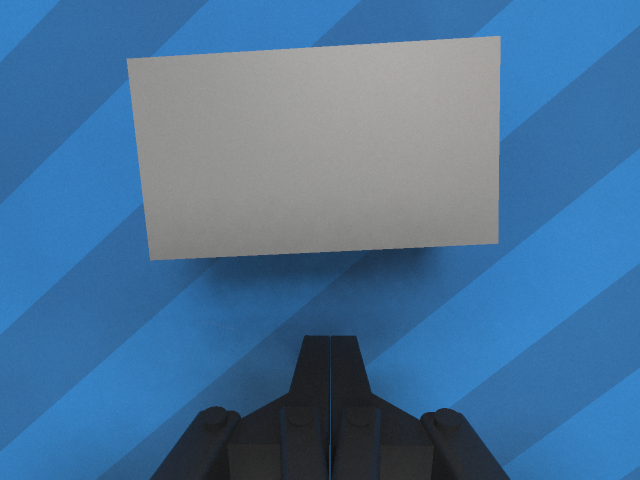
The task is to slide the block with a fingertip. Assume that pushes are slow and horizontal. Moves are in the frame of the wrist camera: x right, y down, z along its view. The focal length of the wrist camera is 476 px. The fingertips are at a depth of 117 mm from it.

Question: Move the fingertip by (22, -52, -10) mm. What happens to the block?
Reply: It slides, and turns counterclockwise by about 20° (seen from above).

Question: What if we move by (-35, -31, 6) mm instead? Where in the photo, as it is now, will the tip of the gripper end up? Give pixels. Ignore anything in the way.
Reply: (192, 247)
